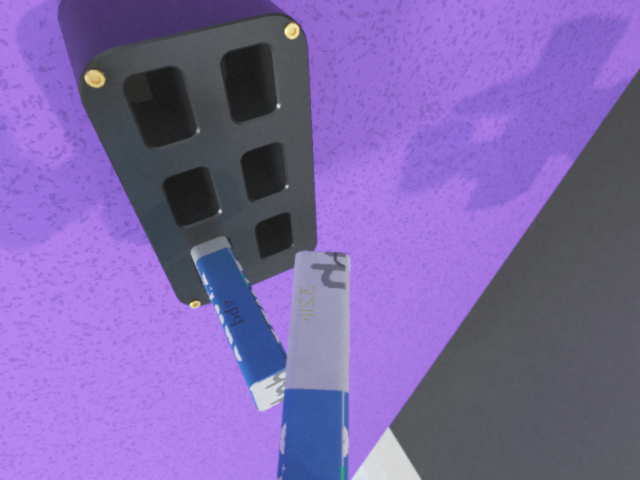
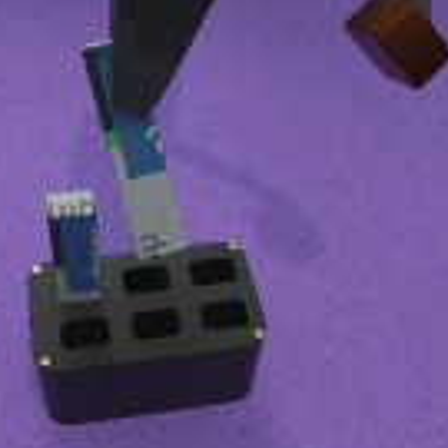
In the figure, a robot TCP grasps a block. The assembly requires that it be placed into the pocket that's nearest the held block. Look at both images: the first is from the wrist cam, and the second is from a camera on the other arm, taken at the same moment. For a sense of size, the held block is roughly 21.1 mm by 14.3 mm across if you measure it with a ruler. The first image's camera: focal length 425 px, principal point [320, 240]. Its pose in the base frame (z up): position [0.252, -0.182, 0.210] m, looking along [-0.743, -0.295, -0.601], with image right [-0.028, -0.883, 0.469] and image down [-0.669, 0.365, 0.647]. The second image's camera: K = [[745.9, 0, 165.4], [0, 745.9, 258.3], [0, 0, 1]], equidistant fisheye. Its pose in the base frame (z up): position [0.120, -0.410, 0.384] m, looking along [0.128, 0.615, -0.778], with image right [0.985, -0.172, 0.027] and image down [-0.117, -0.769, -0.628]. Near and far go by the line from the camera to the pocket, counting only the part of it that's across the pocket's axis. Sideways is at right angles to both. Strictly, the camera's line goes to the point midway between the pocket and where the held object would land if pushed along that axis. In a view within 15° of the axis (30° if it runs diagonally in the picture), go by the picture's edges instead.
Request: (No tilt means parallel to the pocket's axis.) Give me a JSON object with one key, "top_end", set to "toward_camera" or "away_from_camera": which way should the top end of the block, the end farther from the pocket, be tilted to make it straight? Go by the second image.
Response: {"top_end": "toward_camera"}
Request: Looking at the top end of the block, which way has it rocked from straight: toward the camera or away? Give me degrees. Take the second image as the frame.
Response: Away from the camera, 29°
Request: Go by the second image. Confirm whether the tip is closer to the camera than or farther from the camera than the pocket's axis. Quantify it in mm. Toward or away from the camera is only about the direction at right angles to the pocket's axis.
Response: 4.0 mm farther
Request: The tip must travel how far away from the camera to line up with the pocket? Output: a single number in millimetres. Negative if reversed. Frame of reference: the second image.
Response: -4.0
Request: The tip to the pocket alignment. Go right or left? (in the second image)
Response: left
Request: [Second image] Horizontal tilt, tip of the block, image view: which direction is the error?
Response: Right
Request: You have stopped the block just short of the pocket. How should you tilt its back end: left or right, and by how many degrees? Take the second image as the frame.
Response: Right, 15°
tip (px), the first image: [322, 269]
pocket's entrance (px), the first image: [265, 173]
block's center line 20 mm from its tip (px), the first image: [319, 339]
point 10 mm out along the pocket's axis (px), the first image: [277, 190]
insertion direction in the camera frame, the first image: [-0.47, -0.65, 0.60]
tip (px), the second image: [161, 249]
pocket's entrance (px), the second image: [155, 323]
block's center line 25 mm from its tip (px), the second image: [146, 194]
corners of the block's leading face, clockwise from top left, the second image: [135, 250], [183, 237], [187, 248], [138, 262]
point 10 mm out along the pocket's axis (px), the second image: [155, 311]
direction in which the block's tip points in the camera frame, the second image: [0.23, 0.90, 0.37]
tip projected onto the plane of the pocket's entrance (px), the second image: [158, 316]
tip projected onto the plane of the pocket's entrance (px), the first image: [255, 172]
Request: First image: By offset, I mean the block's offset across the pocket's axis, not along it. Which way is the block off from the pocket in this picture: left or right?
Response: left
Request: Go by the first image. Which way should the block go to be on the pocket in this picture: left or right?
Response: right
